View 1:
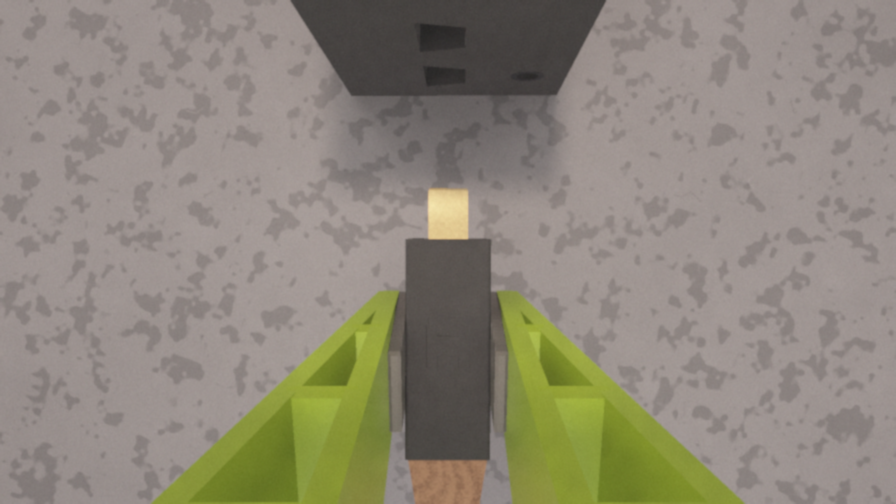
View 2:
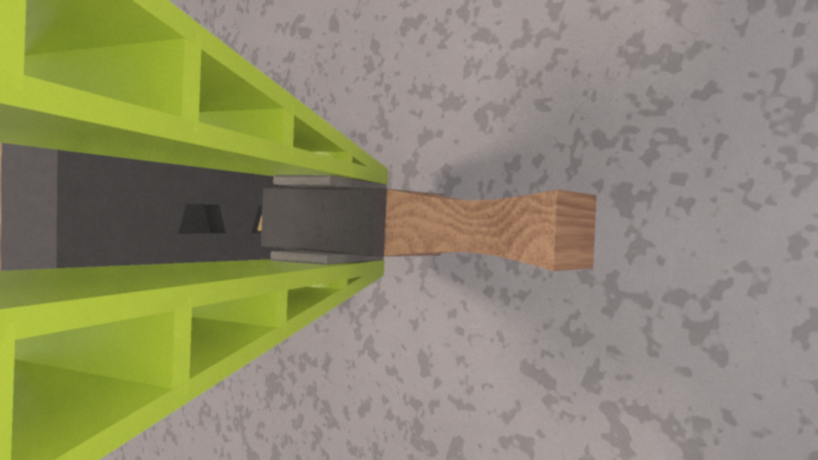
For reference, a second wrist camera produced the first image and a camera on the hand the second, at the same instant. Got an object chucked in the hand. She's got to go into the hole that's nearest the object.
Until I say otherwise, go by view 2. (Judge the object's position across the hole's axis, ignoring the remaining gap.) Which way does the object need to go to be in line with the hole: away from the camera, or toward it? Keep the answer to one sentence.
It needs to go toward the camera.
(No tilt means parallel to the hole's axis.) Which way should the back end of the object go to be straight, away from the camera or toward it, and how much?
Toward the camera, 3.1 degrees.
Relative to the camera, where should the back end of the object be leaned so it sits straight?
Toward the camera
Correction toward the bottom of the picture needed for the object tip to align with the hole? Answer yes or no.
Yes
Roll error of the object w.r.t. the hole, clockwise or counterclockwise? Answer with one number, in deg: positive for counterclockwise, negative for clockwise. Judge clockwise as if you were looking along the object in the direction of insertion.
-1.3
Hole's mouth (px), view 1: (441, 38)
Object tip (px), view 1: (448, 190)
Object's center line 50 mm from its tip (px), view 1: (447, 450)
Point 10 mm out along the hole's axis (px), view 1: (441, 93)
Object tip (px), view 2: (277, 217)
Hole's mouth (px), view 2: (203, 218)
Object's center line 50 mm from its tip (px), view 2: (418, 223)
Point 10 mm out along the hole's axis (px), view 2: (221, 219)
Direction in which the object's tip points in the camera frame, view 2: [-0.77, -0.04, 0.63]
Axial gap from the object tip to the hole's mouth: 26.7 mm
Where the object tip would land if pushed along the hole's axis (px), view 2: (225, 215)
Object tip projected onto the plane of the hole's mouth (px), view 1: (448, 51)
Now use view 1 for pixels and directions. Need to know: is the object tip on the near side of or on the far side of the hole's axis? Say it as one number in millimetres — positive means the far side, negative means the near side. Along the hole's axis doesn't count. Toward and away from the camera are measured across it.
+7.4
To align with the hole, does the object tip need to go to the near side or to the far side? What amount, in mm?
Near side, 7.4 mm
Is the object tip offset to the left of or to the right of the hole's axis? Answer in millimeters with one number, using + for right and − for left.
+1.4
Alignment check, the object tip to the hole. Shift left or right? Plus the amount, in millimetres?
Left, 1.4 mm
